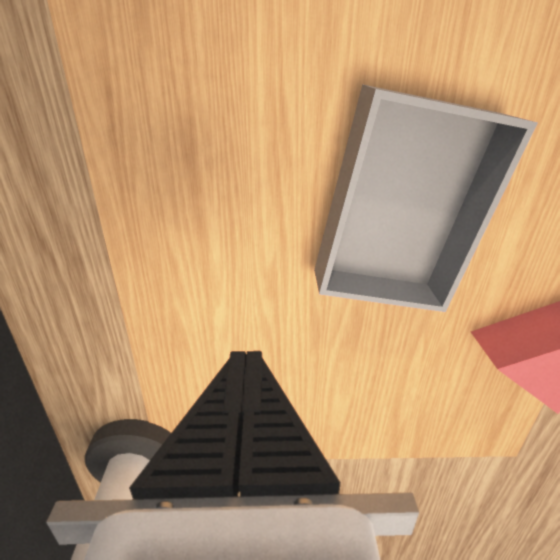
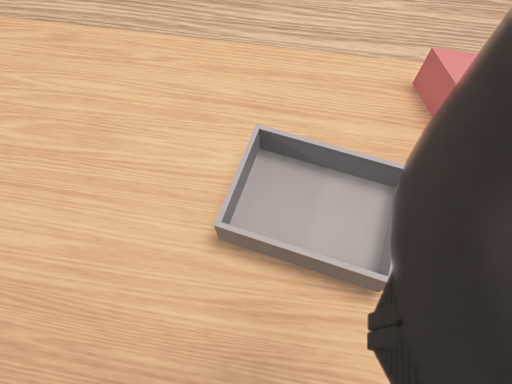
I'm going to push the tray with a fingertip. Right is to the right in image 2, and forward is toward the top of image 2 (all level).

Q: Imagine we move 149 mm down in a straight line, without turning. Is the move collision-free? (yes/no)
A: no
